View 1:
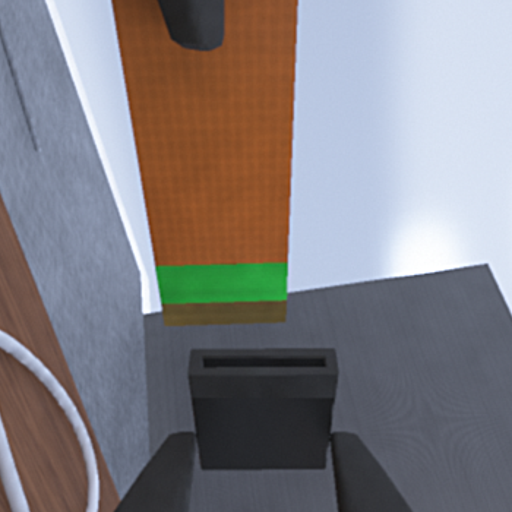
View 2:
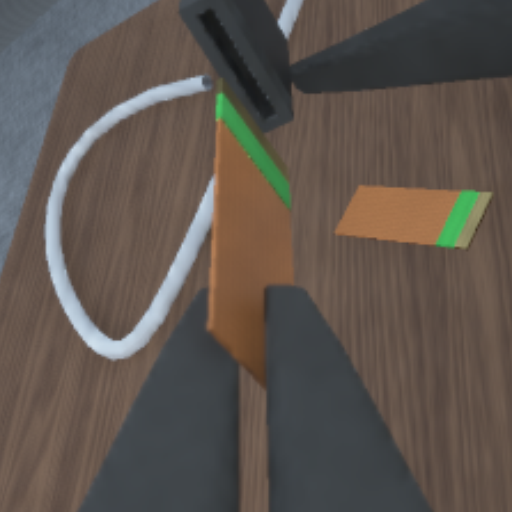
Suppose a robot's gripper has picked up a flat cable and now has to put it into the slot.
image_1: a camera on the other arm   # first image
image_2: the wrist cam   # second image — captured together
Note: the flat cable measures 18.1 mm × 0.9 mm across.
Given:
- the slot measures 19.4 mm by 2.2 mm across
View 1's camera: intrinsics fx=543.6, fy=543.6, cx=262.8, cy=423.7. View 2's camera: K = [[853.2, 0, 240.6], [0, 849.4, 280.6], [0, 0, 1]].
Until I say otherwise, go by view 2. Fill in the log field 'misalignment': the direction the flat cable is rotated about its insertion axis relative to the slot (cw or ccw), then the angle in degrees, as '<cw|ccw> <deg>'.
ccw 3

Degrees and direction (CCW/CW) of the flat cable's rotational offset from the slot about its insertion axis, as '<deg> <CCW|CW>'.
3 CCW

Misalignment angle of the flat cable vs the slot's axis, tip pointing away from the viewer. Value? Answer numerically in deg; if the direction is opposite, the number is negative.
0

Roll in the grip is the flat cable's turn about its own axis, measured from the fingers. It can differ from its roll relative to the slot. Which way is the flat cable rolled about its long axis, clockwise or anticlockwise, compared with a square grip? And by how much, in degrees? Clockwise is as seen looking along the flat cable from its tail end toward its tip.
31 degrees anticlockwise

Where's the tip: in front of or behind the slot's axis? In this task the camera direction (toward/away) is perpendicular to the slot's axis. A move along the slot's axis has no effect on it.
Behind

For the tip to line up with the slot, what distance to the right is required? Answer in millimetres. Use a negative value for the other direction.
-2.2

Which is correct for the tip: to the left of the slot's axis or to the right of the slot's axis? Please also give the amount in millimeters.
2.2 mm right

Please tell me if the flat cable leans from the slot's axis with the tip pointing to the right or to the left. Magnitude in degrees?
0 degrees

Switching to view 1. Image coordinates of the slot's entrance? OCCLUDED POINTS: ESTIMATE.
(263, 361)

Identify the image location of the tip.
(225, 322)

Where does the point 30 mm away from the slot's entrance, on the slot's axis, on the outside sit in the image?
(263, 168)

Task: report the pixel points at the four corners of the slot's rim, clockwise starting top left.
(202, 357), (323, 356), (324, 365), (201, 366)

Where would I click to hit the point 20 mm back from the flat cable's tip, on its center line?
(217, 190)

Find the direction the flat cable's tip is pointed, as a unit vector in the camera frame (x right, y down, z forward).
[0.00, 0.67, 0.74]

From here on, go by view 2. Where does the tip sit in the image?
(254, 126)

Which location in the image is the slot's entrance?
(238, 68)

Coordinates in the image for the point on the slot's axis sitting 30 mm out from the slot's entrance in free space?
(237, 195)

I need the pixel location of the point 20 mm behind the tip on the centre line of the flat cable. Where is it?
(255, 214)

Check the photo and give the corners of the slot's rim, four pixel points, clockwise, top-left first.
(197, 16), (211, 9), (276, 115), (263, 121)

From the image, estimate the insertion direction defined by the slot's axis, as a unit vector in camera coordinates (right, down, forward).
[0.00, -0.69, 0.72]

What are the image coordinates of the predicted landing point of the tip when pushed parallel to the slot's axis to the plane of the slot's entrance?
(253, 99)

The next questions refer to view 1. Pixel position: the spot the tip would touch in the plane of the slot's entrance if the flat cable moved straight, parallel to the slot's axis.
(227, 359)

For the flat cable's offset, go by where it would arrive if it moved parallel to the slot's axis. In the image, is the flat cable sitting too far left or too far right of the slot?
Left

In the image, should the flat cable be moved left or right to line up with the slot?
Right
